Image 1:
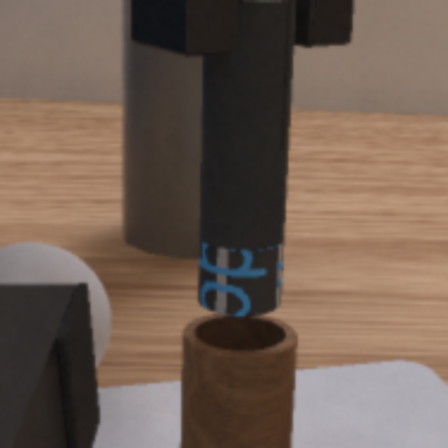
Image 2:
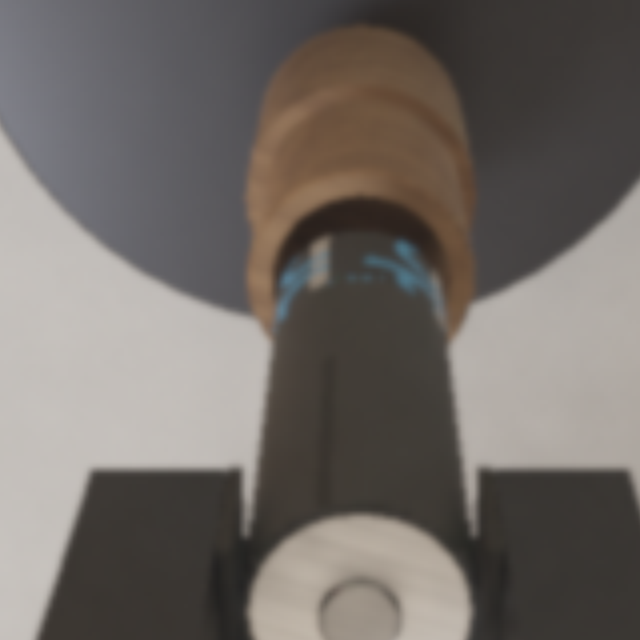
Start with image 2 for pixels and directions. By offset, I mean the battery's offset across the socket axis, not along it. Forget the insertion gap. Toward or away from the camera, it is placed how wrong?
Too far away from the camera
